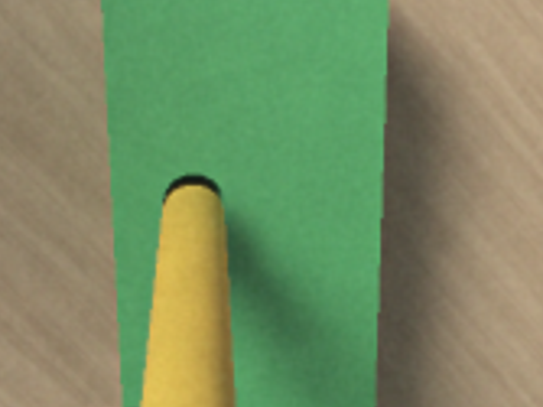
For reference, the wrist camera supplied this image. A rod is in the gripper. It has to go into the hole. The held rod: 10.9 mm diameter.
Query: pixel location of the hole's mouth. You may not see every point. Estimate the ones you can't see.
(193, 202)

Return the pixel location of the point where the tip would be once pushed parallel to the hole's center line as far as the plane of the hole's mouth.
(193, 202)

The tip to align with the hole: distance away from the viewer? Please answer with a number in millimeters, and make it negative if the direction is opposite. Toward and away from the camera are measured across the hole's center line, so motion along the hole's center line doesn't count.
0.1

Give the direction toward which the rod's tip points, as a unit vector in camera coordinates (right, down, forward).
[0.02, -0.31, 0.95]

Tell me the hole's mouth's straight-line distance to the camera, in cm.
18.8 cm

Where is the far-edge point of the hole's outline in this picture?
(193, 231)

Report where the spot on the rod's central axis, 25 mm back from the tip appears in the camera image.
(192, 271)

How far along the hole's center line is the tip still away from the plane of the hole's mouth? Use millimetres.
6.5 mm

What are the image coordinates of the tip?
(193, 214)
